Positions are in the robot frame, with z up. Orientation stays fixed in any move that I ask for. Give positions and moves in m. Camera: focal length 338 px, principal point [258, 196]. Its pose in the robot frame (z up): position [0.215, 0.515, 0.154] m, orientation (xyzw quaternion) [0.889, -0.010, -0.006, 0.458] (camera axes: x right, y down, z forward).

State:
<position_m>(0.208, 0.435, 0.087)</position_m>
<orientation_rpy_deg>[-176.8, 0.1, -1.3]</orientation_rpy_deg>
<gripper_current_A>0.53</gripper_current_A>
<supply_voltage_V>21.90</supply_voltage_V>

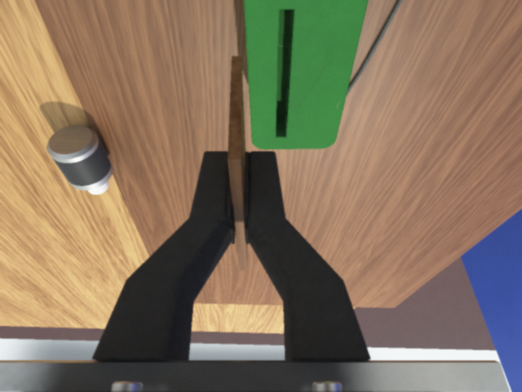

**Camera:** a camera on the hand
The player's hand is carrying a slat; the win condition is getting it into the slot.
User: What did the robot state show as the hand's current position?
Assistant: (0.208, 0.435, 0.087)

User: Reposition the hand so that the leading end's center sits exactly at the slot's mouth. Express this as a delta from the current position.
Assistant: (0.016, -0.005, -0.032)
